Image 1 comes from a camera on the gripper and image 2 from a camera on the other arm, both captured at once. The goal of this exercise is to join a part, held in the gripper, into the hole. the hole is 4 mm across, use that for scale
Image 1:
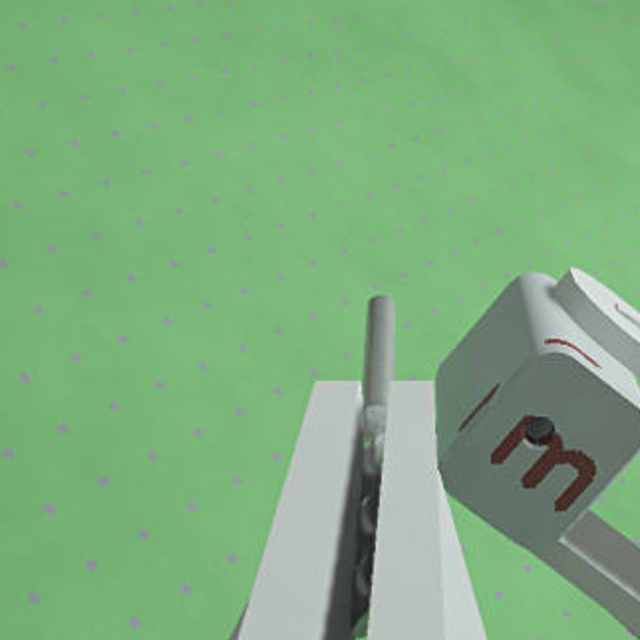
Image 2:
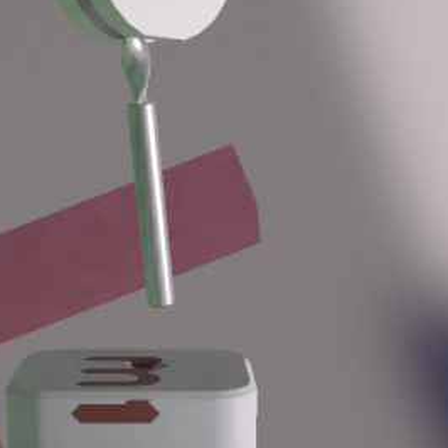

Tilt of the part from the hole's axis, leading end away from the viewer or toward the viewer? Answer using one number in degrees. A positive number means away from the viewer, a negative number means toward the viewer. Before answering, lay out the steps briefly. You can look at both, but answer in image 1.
Leading end at (381, 306)
50 mm back along its center line: (370, 565)
If it were straight, that would be at (363, 497)
The difference has a component of 70.8 px away from the viewer
At about 10.78 px/mm, that's 70.8 / 10.78 = 6.6 mm
Its tail end leans asin(6.6 / 50) = 8° that way, so its leading end points toward the viewer
Answer: -8

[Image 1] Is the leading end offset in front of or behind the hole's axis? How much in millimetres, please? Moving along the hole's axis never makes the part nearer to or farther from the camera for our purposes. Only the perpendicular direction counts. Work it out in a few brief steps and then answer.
Image 1: leading end at (381, 306), hole at (540, 432)
Image 2: leading end at (161, 304), hole at (148, 363)
Let g be the gap along the axis, d the offset away from image 1's camera, and s the offset to the right in image 1
s ≈ -18.3 mm
In image 1 it looks -18.7 mm out along the axis: 0.42 g + 0.9 d + 0.12 s = -18.7
In image 2 it looks 7.6 mm out along the axis: 0.97 g - 0.16 d - 0.17 s = 7.6
Solving: g = 1.5 mm, d = -19.0 mm
Answer: In front, 19.0 mm

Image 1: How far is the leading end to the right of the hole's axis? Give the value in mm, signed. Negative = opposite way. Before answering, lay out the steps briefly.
Leading end at (381, 306), hole at (540, 432)
Gap along the axis ≈ 1.5 mm
Pushed straight in, it lands at (381, 303)
Its miss has a component of 147.0 px to the left
Scale that way ≈ 8.03 px/mm
Offset = 147.0 / 8.03 = 18.3 mm
Answer: -18.3
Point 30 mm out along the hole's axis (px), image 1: (566, 552)
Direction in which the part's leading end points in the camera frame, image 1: [-0.03, -0.38, 0.92]
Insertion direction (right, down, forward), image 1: [-0.02, -0.26, 0.97]
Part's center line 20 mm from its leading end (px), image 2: (145, 150)
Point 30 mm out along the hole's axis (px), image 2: (146, 71)
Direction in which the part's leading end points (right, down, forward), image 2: [0.10, 0.95, 0.31]
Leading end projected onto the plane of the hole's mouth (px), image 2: (161, 316)

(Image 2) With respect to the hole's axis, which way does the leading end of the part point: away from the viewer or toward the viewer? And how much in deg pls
Away, 5°

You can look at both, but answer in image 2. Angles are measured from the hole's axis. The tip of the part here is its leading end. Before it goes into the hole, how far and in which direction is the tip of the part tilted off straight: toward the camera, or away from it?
5° away from the camera
